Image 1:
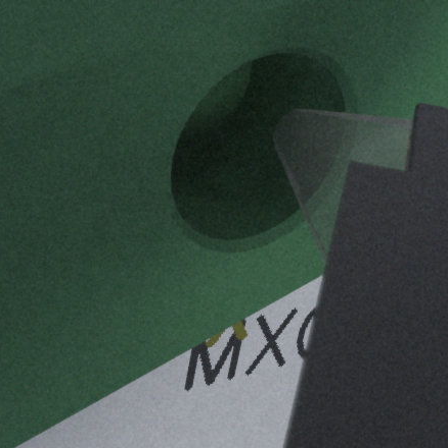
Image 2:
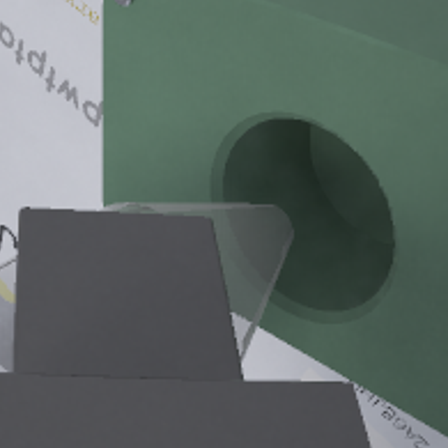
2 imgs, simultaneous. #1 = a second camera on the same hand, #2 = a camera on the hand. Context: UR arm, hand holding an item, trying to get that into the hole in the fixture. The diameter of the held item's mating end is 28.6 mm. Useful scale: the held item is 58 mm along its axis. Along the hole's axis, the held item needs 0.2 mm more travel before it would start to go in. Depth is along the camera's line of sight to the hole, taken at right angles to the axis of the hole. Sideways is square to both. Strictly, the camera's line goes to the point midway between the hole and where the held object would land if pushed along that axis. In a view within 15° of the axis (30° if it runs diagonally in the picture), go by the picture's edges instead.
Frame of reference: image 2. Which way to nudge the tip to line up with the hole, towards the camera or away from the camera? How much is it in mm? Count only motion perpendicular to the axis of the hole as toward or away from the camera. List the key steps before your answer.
Image 2: tip at [273, 226], hole at [298, 221]
Image 1: tip at [293, 131], hole at [270, 155]
Let g be the gap along the axis, d the offset away from image 2's camera, and s the offset downward in image 2
s ≈ -1.4 mm
In image 2 it looks 3.4 mm out along the axis: 0.69 g + 0.72 d + 0.01 s = 3.4
In image 1 it looks -4.8 mm across the axis (down is positive): -0.97 d + 0.23 s = -4.8
Solving: g = 0.1 mm, d = 4.6 mm
Final answer: Towards, 4.6 mm

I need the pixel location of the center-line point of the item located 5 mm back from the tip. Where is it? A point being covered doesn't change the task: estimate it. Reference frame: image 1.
[315, 147]

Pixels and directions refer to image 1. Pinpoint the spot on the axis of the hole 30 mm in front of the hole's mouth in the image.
[414, 265]

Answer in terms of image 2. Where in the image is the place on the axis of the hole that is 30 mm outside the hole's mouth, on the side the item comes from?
[158, 316]

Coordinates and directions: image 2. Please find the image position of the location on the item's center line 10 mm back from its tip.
[231, 254]

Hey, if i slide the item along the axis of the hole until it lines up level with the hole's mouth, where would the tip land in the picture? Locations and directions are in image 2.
[274, 226]

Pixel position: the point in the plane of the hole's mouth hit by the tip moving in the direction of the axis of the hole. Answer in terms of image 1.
[292, 130]
